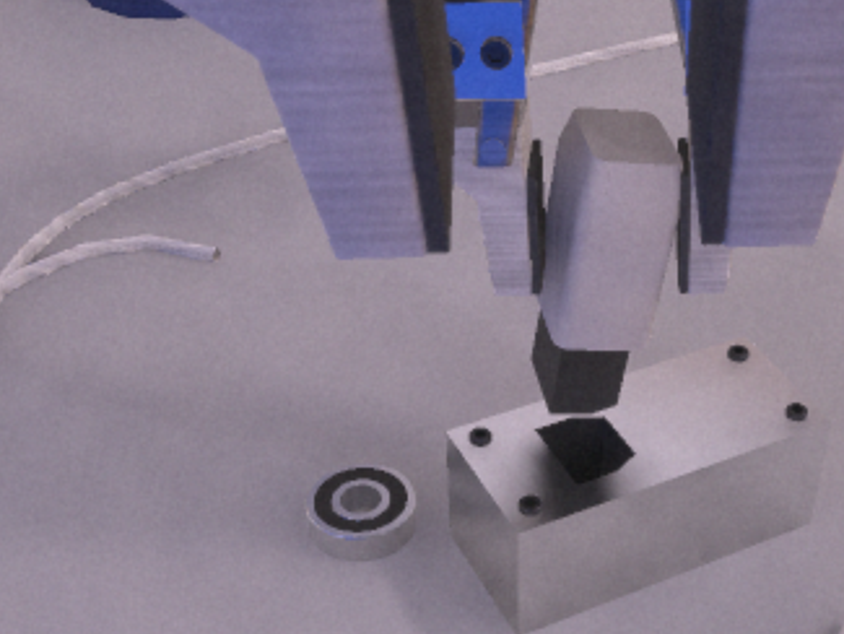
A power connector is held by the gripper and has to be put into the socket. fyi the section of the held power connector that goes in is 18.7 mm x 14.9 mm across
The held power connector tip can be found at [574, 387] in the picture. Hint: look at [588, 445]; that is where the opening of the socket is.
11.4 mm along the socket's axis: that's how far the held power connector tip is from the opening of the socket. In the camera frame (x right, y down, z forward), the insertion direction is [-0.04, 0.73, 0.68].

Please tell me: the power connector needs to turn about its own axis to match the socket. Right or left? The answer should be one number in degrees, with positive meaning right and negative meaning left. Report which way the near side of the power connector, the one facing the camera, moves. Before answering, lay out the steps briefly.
Across its leading end, its midline runs from [539, 387] to [609, 387]
Matched to the socket, that would run from [543, 393] to [605, 381]
So it's rolled about 16° left
Answer: 16
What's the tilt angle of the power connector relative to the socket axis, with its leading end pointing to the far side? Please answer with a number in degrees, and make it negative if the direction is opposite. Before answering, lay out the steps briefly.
If it were straight, the power connector would be seen about 51° from end-on
It's seen about 55° from end-on
Its top leans 55 - 51 = 4° to the far side, so its leading end points to the near side
Answer: -4
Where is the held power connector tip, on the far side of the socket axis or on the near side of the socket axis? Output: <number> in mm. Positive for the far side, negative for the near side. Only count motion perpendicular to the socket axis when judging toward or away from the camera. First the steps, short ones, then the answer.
Leading end at [574, 387], socket at [588, 445]
Gap along the axis ≈ 11.4 mm
Pushed straight in, it lands at [573, 428]
Its miss has a component of 16.2 px to the far side
Scale that way ≈ 3.13 px/mm
Offset = 16.2 / 3.13 = 5.2 mm
Answer: 5.2
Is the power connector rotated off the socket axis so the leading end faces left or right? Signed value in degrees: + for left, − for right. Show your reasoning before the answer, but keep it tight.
Leading end at [574, 387]
50 mm back along its center line: [619, 169]
If it were straight, that would be at [583, 173]
The difference has a component of 36.4 px right
At about 5.47 px/mm, that's 36.4 / 5.47 = 6.7 mm
Its top leans asin(6.7 / 50) = 8° that way, so its leading end points left
Answer: 8
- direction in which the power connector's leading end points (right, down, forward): [-0.17, 0.76, 0.63]
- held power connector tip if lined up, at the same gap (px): [590, 403]
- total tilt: 8°
